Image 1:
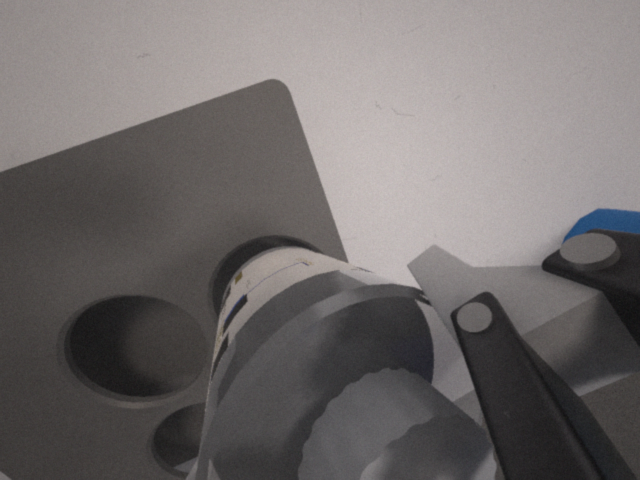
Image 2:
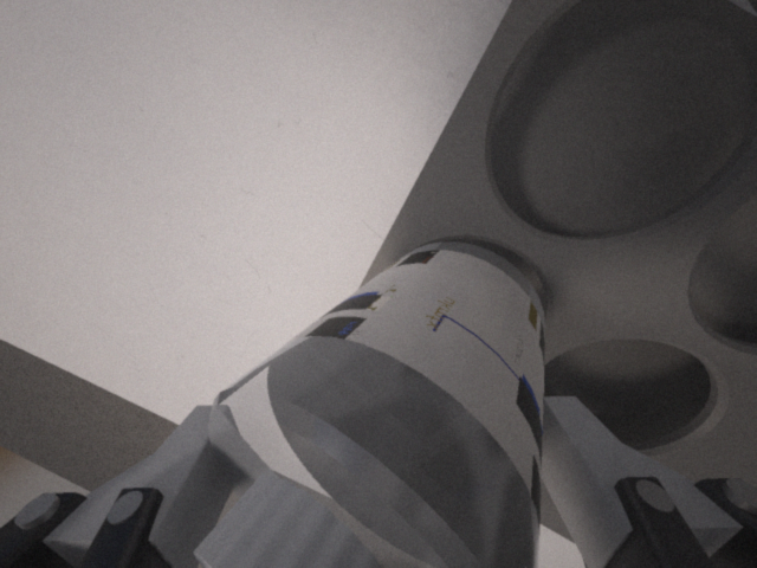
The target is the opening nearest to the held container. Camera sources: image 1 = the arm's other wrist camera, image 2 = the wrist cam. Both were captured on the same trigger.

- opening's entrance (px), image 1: [277, 298]
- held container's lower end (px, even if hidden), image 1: [286, 306]
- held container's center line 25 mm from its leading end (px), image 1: [298, 325]
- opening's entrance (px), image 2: [459, 315]
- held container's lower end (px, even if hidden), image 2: [453, 316]
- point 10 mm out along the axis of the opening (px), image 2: [459, 328]
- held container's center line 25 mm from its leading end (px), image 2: [433, 351]
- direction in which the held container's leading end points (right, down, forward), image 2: [0.49, -0.39, 0.78]
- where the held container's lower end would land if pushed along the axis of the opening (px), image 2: [453, 306]
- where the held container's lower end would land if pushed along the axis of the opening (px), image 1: [286, 298]

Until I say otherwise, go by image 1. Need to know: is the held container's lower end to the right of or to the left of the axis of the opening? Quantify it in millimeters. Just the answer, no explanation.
5.2 mm right

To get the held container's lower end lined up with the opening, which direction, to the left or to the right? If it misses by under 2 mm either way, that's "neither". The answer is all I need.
left

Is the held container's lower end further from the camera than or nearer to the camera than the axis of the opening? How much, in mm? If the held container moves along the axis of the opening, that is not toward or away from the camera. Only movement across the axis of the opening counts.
0.6 mm further

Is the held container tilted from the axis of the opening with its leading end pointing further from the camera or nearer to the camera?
further

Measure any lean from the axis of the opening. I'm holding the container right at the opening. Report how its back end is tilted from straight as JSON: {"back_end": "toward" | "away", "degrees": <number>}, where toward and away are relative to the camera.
{"back_end": "toward", "degrees": 11}
